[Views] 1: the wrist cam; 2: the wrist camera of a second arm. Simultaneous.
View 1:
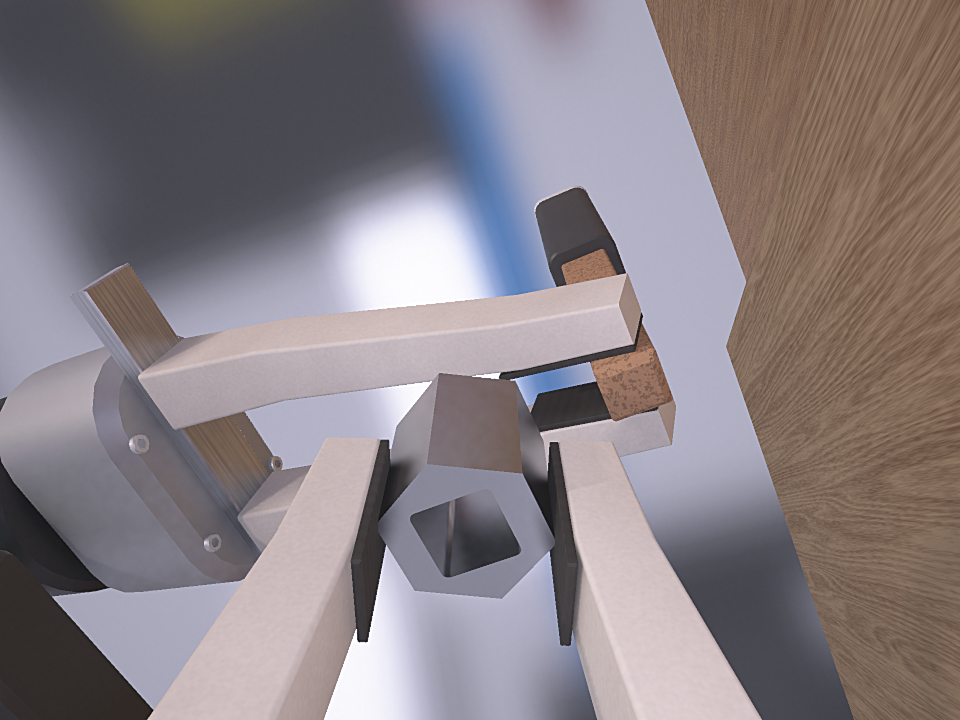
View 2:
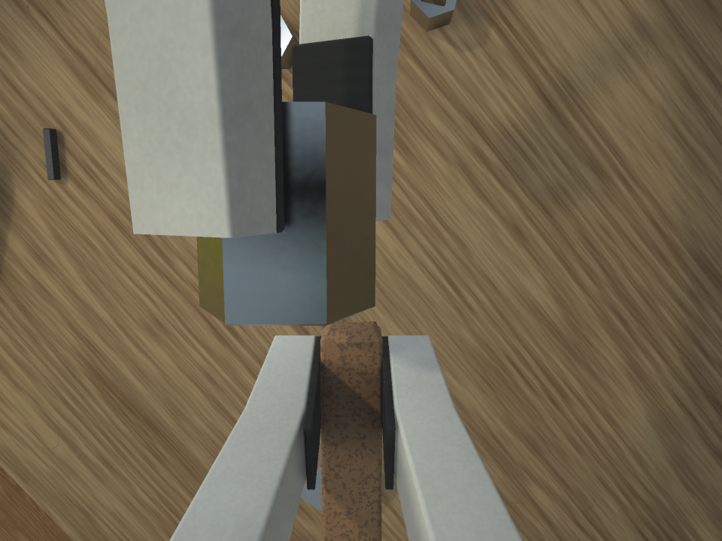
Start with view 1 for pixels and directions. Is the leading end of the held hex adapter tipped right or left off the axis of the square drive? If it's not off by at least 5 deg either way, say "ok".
ok

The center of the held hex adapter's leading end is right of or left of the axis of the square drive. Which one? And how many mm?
Left, 32 mm

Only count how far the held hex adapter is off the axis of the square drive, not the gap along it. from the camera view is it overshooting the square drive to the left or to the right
to the left

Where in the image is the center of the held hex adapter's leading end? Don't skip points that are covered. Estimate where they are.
(470, 432)

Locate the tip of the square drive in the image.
(635, 389)

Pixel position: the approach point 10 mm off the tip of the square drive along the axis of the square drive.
(645, 415)

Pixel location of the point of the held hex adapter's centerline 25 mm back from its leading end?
(466, 517)

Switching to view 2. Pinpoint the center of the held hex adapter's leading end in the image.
(287, 308)

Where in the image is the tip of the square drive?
(351, 326)

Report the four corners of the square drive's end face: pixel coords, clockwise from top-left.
(328, 321), (375, 321), (377, 332), (325, 332)

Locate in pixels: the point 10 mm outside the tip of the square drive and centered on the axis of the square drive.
(351, 280)

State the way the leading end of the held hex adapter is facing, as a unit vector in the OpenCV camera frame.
[0.00, 0.99, 0.14]

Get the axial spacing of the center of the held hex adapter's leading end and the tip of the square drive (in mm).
10 mm

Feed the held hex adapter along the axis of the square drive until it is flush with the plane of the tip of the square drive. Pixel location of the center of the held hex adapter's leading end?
(288, 372)

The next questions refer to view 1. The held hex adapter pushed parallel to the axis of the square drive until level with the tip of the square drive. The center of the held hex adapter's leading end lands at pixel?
(471, 405)
